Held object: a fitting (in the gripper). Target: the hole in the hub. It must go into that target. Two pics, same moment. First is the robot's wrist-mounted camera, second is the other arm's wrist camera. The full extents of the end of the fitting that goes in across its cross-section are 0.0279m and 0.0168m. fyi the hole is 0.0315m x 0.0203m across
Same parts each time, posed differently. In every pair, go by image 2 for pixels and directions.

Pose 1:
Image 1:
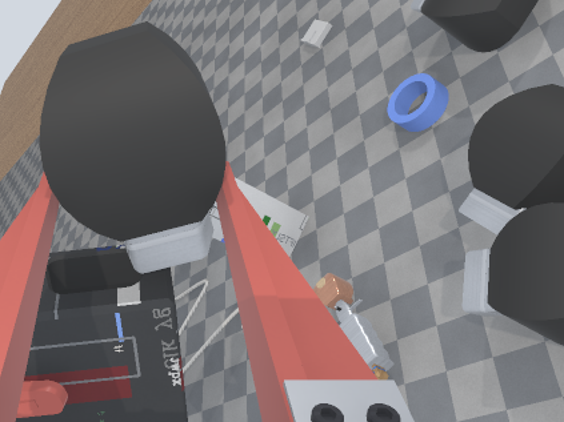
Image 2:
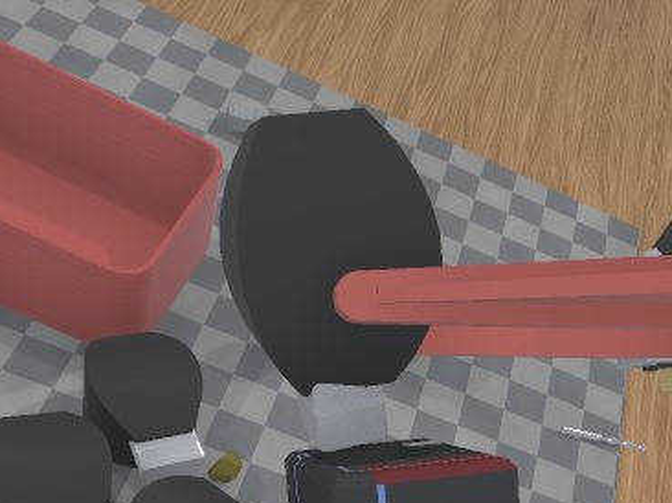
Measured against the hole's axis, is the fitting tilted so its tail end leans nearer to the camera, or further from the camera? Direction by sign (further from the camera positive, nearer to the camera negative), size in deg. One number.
-11
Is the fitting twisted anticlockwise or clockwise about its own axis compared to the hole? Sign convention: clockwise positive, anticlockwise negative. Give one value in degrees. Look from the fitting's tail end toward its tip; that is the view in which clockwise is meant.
2
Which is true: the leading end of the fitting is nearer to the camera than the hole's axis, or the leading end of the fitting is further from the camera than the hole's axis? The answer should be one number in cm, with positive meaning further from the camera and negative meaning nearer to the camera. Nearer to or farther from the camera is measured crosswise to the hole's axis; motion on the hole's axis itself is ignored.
2.29
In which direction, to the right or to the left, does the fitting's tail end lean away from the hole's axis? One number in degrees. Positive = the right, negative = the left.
-2
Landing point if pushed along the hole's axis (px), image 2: (346, 444)

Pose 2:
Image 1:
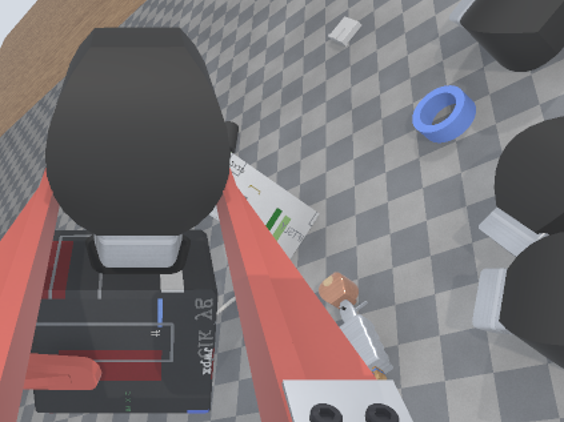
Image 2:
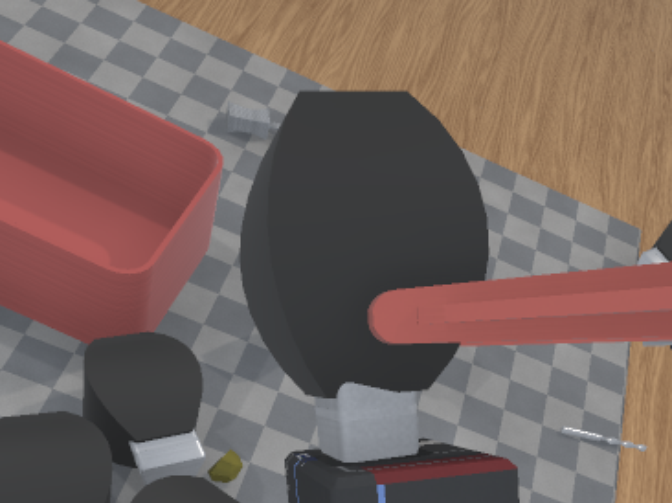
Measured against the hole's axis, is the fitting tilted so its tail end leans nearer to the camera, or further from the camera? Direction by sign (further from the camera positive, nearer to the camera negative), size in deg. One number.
0
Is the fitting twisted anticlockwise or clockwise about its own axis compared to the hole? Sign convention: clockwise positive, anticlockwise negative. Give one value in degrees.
0
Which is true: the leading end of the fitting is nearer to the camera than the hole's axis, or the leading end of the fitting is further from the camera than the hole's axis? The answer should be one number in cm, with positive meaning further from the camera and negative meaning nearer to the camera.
0.00
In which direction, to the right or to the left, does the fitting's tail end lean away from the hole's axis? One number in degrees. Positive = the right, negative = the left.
0
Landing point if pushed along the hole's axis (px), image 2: (369, 453)
